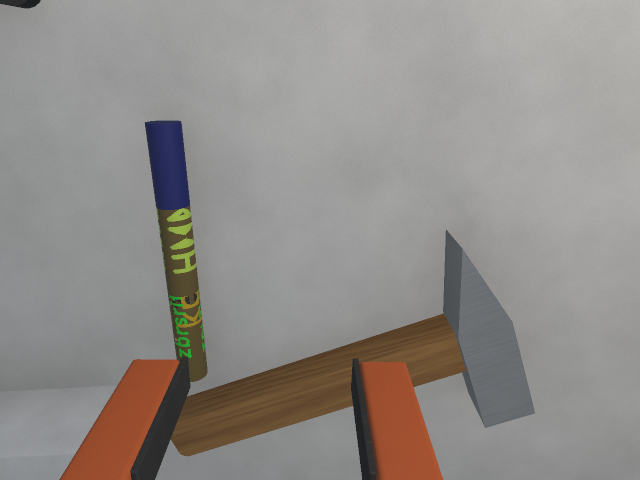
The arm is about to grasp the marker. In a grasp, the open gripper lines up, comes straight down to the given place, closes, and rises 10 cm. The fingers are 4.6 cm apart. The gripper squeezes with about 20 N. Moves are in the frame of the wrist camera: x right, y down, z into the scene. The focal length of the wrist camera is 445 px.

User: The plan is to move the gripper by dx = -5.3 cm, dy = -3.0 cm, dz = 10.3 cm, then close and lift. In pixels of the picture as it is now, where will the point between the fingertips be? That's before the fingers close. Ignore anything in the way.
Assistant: (189, 254)

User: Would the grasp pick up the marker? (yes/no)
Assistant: yes

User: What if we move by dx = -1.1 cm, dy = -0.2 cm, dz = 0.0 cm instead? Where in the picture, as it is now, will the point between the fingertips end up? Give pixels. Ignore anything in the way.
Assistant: (231, 365)
